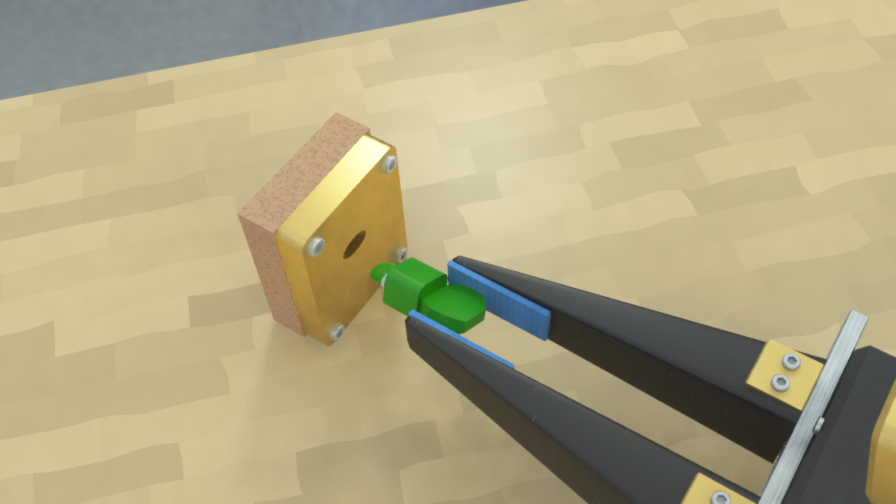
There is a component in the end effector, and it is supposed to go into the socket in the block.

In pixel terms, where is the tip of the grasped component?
[378, 269]
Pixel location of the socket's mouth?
[354, 244]
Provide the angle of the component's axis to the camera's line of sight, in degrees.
59
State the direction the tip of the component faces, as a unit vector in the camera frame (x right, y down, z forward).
[-0.79, -0.39, 0.46]
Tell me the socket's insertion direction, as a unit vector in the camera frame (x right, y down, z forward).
[-0.84, -0.43, 0.34]
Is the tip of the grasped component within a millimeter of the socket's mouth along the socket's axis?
No
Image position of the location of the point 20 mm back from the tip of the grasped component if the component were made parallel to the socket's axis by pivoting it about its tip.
[428, 296]
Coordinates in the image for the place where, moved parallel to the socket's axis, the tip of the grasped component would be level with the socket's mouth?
[345, 252]
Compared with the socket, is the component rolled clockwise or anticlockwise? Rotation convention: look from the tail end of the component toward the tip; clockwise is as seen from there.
Clockwise
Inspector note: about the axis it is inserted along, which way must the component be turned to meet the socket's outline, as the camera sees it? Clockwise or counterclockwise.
counterclockwise
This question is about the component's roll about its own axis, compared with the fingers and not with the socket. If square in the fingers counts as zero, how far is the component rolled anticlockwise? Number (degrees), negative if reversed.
-26
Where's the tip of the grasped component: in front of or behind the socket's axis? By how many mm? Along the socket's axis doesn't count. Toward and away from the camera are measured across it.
3.5 mm in front
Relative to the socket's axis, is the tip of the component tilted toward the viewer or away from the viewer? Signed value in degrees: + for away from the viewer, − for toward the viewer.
8
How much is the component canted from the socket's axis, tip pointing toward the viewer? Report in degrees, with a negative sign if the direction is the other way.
-8
